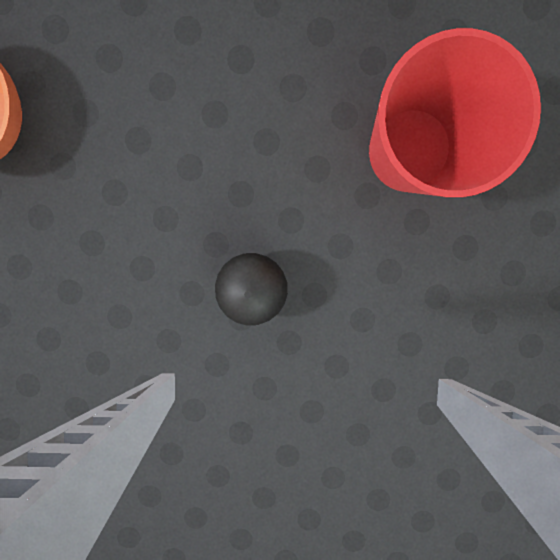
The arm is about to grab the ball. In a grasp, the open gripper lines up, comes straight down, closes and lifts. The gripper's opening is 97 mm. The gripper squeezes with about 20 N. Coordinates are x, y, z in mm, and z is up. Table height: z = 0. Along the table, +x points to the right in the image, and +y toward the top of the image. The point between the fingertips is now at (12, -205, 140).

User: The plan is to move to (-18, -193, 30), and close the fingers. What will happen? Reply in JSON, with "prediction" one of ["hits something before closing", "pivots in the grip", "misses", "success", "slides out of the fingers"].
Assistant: {"prediction": "success"}
